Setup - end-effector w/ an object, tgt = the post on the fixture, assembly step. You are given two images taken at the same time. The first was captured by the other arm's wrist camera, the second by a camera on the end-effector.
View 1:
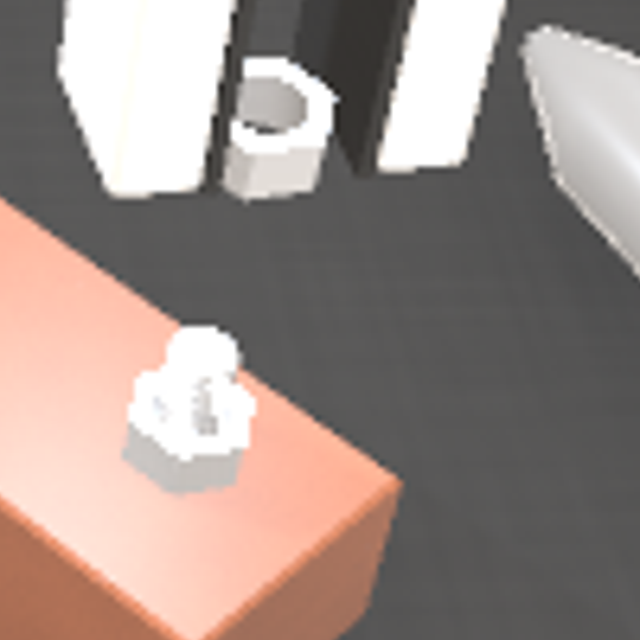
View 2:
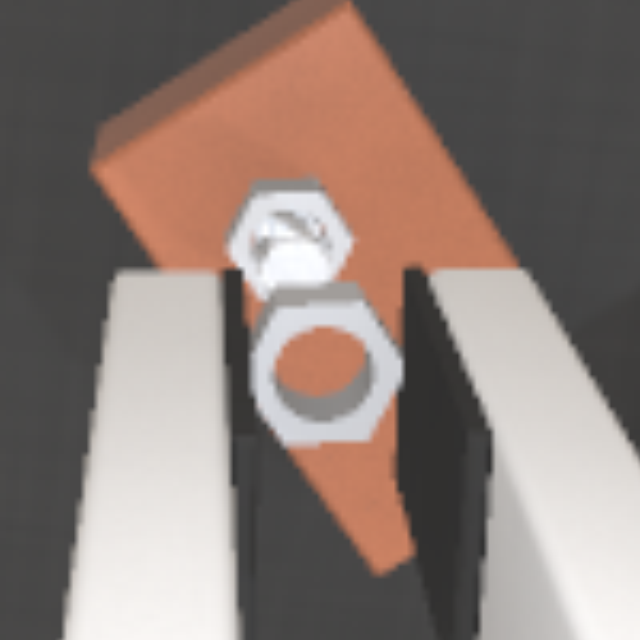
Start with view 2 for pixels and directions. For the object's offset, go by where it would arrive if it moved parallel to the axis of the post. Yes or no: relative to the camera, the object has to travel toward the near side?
No

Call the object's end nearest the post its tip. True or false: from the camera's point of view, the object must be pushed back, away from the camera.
True
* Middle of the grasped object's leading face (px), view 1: (255,153)
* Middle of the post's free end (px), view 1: (204,351)
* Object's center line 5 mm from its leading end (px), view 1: (263,117)
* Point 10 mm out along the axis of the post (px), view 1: (218,286)
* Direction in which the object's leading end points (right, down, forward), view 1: [-0.05, 0.72, 0.69]
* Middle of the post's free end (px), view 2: (295,270)
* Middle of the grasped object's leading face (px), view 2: (317,350)
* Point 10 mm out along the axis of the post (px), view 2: (301,299)
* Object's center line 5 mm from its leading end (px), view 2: (321,368)
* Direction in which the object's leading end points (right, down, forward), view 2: [0.00, -0.15, 0.99]
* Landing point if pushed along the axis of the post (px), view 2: (296,252)
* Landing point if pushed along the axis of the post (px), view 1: (209,365)
